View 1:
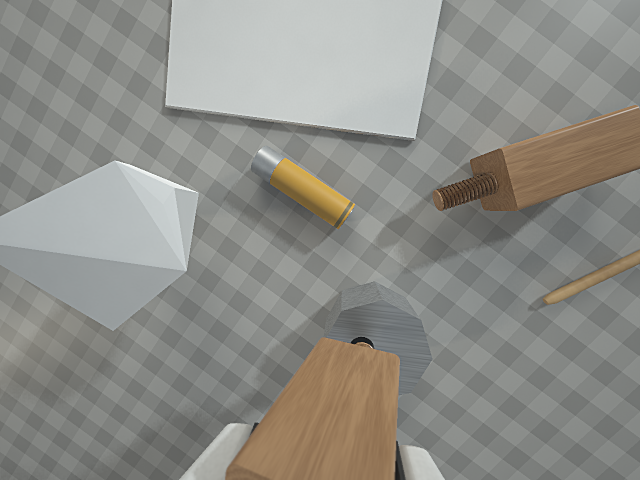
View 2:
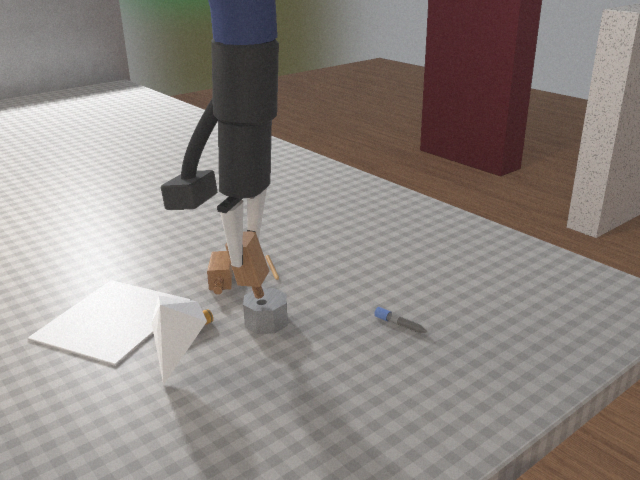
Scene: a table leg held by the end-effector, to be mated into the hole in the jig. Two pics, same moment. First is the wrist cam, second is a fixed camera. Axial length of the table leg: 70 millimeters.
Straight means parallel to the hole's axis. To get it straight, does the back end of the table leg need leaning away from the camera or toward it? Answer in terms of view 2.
Away from the camera

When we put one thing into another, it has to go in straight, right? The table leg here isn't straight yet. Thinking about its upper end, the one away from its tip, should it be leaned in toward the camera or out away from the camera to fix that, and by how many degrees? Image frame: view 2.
Out away from the camera, 8 degrees.

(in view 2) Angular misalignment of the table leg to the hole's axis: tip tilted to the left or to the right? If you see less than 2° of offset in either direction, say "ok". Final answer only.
Right

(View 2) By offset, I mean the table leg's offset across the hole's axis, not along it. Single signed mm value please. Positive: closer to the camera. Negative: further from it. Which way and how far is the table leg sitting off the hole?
-0.7

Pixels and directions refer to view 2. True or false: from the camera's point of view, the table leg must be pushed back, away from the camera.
False
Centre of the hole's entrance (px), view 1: (361, 348)
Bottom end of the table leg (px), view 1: (363, 354)
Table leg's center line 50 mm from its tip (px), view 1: (331, 454)
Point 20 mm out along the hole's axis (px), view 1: (365, 380)
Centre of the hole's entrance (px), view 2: (261, 302)
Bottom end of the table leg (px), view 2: (259, 295)
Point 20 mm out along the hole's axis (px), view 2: (260, 284)
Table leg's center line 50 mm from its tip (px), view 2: (246, 256)
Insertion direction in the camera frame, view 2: [0.02, 0.90, 0.44]
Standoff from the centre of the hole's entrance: 7.3 mm
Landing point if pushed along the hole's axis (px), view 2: (260, 301)
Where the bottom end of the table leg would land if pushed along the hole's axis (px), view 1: (361, 344)

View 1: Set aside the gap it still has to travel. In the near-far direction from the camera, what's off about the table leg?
It's too near the camera.

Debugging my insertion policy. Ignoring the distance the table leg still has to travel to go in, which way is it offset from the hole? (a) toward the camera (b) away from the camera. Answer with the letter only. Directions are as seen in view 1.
a

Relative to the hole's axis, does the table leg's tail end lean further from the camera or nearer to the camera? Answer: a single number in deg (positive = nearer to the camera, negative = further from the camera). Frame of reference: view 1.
9

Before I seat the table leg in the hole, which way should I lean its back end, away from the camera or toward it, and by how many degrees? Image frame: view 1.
Away from the camera, by 9 degrees.
